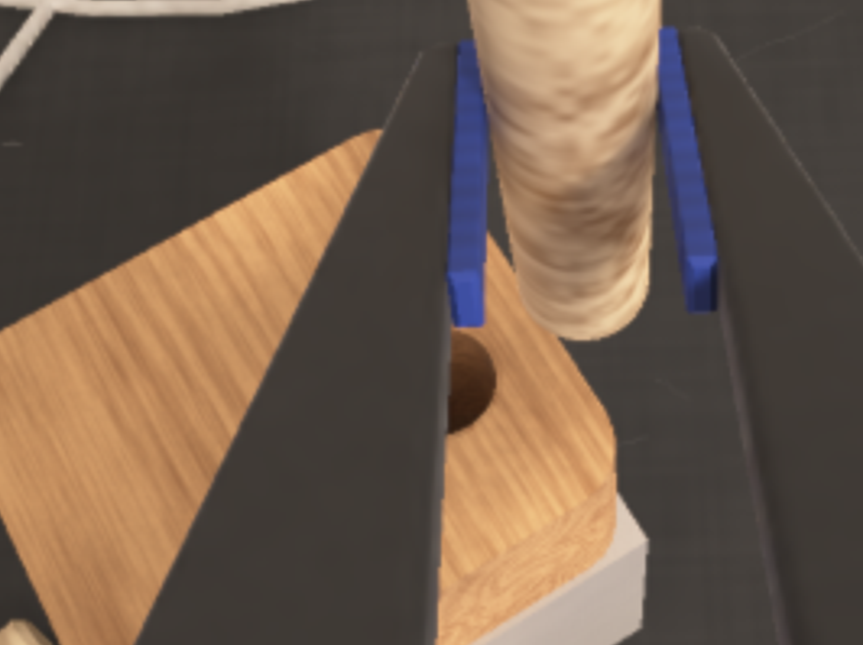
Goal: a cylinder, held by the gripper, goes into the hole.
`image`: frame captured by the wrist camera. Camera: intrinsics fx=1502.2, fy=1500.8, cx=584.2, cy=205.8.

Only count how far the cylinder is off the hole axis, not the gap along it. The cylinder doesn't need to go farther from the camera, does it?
Yes, it does.
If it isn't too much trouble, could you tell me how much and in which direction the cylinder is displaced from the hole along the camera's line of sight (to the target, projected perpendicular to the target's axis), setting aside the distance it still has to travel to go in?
5.1 mm toward the camera
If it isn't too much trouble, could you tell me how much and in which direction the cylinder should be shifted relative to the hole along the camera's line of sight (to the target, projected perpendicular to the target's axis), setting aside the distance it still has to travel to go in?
5.1 mm away from the camera
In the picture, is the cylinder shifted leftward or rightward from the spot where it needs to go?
It's shifted rightward.
